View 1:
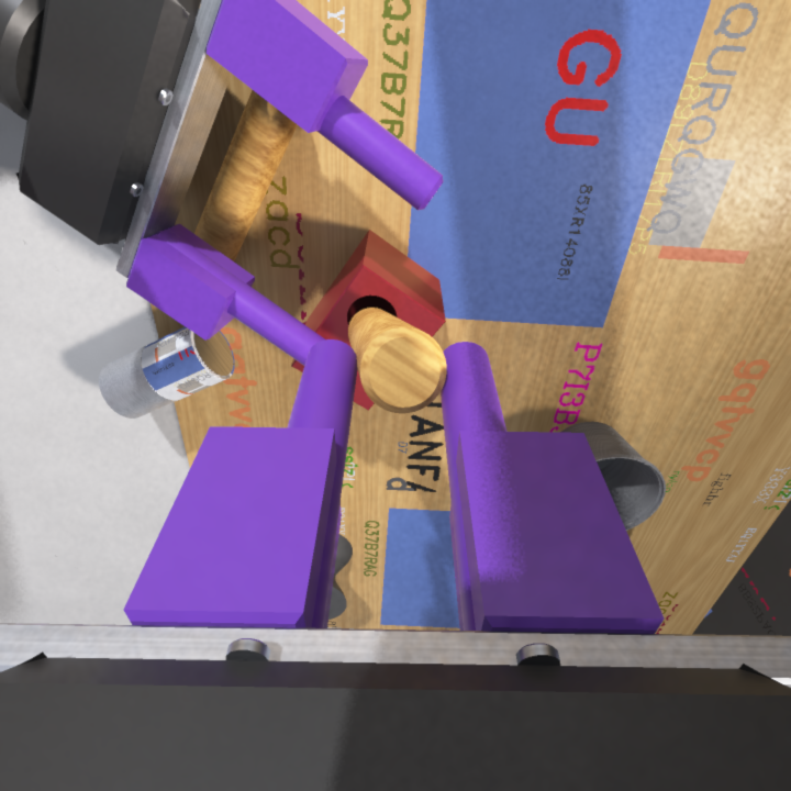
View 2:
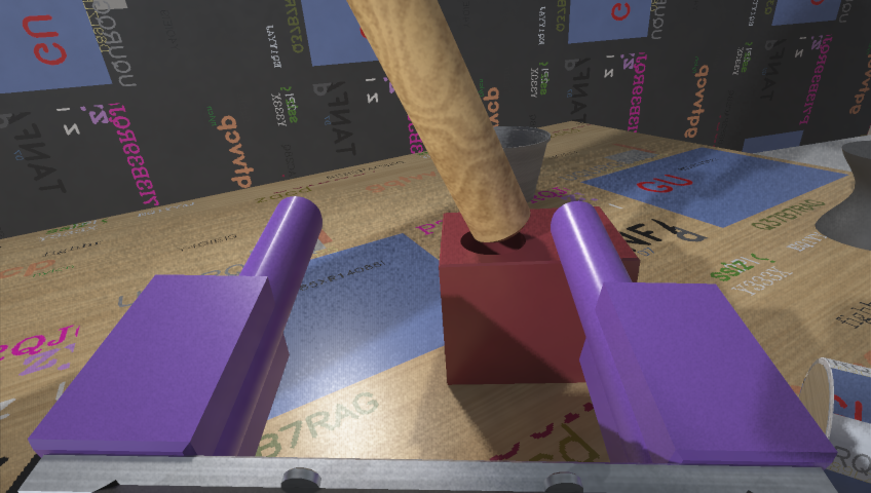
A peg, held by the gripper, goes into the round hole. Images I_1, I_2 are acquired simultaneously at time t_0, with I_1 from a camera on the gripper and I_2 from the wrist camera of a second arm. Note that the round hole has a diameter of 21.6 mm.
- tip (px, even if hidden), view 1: [371, 331]
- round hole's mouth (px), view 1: [372, 318]
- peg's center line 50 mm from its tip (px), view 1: [383, 345]
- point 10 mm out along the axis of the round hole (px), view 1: [370, 329]
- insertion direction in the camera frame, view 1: [0.01, -0.57, 0.82]
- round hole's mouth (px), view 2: [492, 240]
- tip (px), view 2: [503, 226]
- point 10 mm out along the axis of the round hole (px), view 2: [492, 212]
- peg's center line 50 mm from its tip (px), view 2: [435, 88]
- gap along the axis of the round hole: 3.5 mm
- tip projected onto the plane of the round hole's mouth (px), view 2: [503, 236]
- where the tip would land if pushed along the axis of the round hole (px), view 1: [372, 328]

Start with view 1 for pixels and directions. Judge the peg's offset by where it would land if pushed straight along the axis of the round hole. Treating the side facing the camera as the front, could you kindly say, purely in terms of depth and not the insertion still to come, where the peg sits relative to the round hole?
Behind it

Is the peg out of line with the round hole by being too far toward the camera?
No

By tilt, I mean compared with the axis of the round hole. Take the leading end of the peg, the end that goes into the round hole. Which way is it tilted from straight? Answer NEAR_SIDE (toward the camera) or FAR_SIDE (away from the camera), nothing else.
FAR_SIDE

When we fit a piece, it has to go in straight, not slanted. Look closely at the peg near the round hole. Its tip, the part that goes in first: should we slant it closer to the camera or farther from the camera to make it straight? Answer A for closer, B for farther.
A

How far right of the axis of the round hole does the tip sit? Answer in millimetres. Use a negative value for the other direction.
0.6

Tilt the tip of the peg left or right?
Right

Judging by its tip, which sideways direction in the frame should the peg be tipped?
Right

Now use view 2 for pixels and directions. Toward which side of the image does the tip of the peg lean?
Right

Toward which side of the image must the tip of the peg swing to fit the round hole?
Left
